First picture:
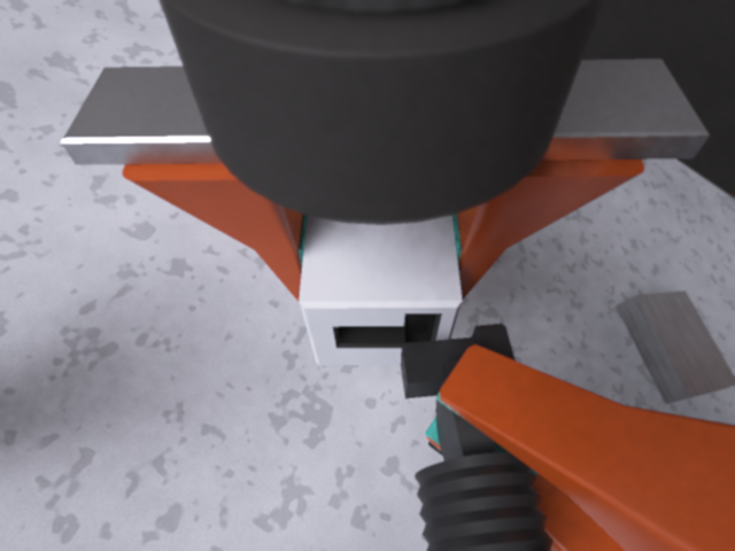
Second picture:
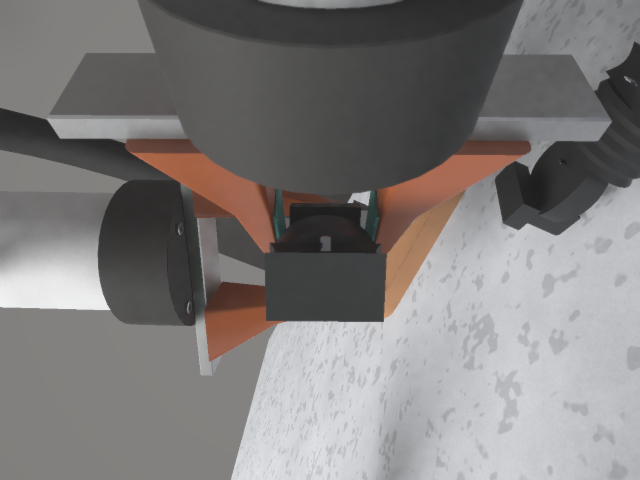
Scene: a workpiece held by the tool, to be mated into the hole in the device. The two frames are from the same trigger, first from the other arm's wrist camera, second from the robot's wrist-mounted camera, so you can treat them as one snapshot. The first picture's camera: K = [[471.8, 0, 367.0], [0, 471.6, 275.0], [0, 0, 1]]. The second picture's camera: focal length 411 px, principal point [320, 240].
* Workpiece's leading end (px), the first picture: [447, 347]
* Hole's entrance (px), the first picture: [385, 337]
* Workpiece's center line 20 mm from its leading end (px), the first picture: [463, 427]
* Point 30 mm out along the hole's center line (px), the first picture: [387, 460]
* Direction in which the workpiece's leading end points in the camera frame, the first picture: [-0.09, -0.83, 0.54]
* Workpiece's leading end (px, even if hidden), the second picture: [324, 235]
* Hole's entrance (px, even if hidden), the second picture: [323, 271]
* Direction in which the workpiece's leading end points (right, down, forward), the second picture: [0.01, -0.24, 0.97]
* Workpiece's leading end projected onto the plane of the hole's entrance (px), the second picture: [324, 232]
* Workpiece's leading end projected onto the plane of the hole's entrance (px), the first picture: [446, 338]

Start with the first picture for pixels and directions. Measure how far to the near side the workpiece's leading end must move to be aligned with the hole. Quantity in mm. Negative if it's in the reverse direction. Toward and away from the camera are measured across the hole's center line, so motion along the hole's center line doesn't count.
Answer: 1.8

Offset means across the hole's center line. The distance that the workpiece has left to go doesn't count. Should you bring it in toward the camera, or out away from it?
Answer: In toward the camera

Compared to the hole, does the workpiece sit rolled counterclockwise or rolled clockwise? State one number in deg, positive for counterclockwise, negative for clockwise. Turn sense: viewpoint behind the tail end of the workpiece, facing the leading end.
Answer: 0

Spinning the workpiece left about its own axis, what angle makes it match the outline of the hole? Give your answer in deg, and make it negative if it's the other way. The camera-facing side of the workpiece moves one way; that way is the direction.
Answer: 0
